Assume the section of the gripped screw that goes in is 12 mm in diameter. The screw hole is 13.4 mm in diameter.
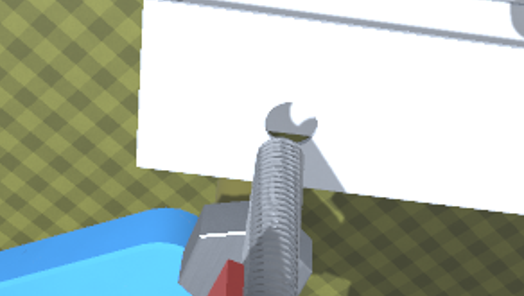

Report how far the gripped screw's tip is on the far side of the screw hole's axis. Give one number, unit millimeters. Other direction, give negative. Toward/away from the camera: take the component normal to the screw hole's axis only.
2
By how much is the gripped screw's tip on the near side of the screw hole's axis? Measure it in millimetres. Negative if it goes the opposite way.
-2
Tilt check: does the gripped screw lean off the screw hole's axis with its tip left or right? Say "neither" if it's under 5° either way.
neither
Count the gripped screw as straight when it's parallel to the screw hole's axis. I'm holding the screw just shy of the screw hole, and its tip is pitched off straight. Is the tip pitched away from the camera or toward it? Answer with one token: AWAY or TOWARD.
AWAY
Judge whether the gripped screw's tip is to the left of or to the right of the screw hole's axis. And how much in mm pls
2 mm left
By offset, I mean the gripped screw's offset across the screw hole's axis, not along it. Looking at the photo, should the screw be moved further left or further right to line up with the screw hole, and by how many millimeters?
Further right, 2 mm
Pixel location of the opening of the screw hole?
(291, 124)
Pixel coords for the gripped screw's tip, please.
(280, 156)
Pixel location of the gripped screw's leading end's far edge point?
(279, 176)
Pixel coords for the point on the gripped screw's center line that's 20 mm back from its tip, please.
(275, 202)
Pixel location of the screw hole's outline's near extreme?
(292, 102)
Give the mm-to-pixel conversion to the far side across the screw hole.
3.3
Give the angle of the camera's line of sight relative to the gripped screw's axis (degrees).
31.4
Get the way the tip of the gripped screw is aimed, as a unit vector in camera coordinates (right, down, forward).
[0.07, -0.57, 0.82]
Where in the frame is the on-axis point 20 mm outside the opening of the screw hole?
(289, 170)
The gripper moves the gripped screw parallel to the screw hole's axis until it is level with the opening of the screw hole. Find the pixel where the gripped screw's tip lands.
(281, 130)
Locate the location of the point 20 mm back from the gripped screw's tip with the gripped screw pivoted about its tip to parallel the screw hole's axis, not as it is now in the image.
(278, 207)
